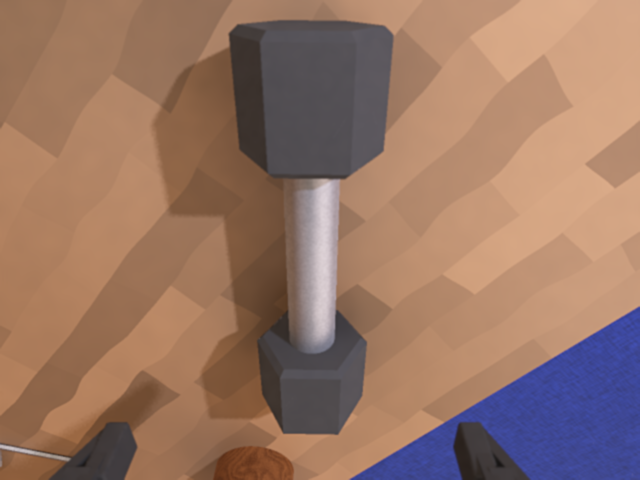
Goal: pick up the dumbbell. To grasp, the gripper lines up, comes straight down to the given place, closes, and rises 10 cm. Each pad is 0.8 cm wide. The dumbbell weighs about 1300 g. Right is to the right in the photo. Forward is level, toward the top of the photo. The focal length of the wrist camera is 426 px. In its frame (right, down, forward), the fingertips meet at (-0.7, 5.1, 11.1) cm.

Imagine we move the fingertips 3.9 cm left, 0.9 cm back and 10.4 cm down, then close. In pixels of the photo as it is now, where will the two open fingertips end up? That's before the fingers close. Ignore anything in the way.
(141, 250) and (314, 249)

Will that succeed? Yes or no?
No
